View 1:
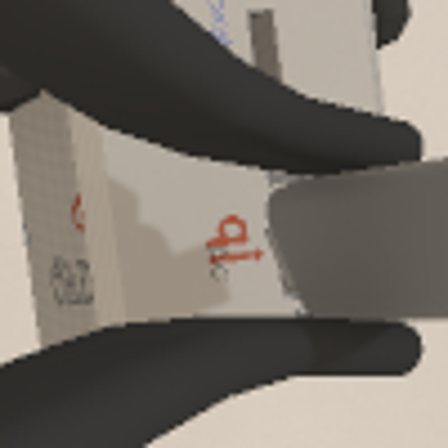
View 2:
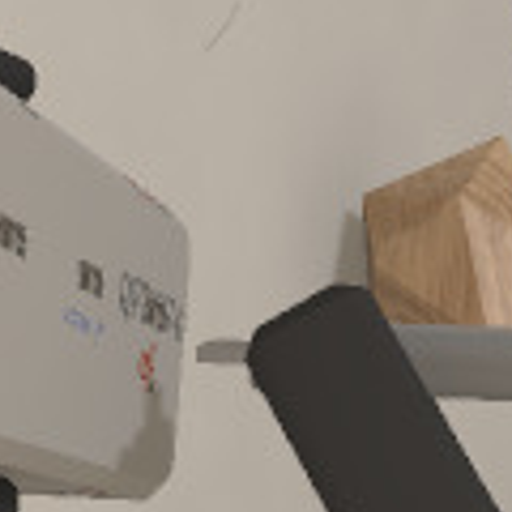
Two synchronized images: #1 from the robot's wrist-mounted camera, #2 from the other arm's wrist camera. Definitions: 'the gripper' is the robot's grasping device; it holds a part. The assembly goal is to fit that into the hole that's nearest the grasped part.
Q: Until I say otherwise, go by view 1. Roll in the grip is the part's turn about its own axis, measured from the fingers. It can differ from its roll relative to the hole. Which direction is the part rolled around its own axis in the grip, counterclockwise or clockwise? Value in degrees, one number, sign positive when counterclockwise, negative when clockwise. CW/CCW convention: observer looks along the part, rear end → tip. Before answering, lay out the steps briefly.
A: Across its tip, its midline runs from [270, 226] to [294, 284]
Square in the fingers, that would run from [282, 224] to [282, 286]
So it's rolled about 24° counterclockwise
Final answer: 24

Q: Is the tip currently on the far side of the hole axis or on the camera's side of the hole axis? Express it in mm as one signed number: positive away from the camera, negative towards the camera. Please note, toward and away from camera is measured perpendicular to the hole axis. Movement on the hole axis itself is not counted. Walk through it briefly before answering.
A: View 1: tip at [282, 255], hole at [291, 254]
View 2: tip at [203, 350], hole at [156, 315]
Let g be the gap along the axis, d the offset away from view 1's camera, and s the offset downward in view 1
s ≈ 0.0 mm
In view 1 it looks -0.8 mm out along the axis: 0.44 g + 0.9 d = -0.8
In view 2 it looks 4.6 mm out along the axis: 0.95 g + 0.05 d + 0.31 s = 4.6
Solving: g = 5.0 mm, d = -3.3 mm
Final answer: -3.3

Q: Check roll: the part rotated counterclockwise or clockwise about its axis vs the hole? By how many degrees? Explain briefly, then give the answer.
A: Across its tip, its midline runs from [270, 226] to [294, 284]
Matched to the hole, that would run from [278, 224] to [286, 286]
So it's rolled about 16° counterclockwise
Final answer: counterclockwise, 16°

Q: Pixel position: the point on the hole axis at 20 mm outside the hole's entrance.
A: [399, 243]

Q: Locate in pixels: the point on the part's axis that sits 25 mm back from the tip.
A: [423, 241]

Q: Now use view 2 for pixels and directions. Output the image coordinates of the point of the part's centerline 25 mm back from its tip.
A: [460, 361]

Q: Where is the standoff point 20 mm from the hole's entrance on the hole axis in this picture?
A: [358, 323]

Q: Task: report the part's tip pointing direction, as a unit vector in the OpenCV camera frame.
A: [-0.98, -0.05, 0.17]

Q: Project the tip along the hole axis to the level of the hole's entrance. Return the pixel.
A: [154, 348]

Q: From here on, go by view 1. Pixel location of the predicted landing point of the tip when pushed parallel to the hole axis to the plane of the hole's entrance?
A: [257, 257]
